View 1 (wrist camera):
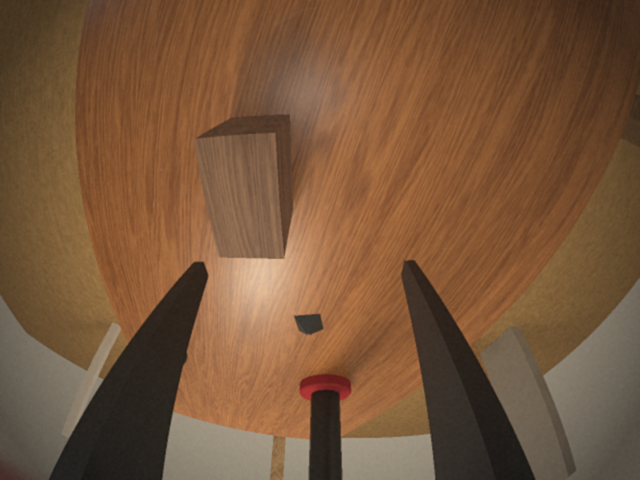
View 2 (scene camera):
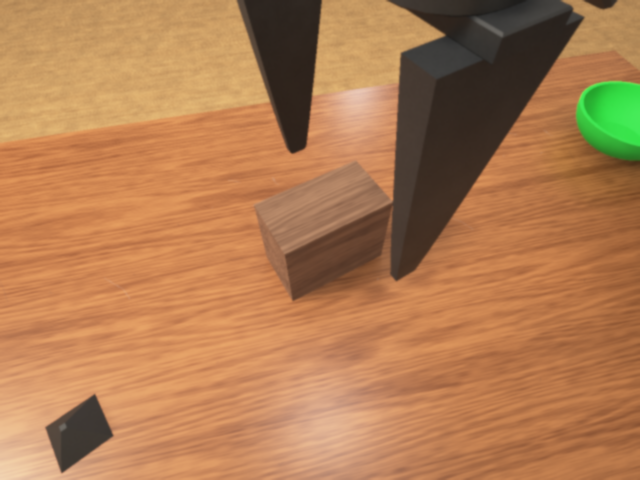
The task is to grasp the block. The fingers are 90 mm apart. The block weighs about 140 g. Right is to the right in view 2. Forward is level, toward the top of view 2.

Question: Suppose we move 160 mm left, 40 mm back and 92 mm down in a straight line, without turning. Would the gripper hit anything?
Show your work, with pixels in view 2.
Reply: Path of the gripper's tip: (343, 204) to (94, 344)
Height above the table: 109 mm to 17 mm
Nothing is in the way.
Answer: No
